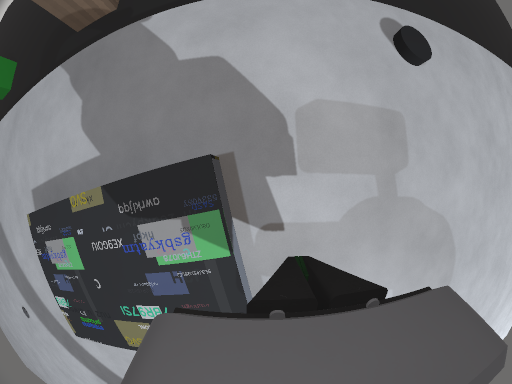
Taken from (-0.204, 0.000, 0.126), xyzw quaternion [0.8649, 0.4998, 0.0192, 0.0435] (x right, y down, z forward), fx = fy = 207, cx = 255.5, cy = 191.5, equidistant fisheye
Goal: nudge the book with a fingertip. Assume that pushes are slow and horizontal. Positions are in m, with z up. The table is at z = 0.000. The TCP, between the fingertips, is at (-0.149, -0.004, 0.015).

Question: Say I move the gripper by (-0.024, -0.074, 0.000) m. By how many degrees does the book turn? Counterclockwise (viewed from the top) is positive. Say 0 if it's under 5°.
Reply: 0
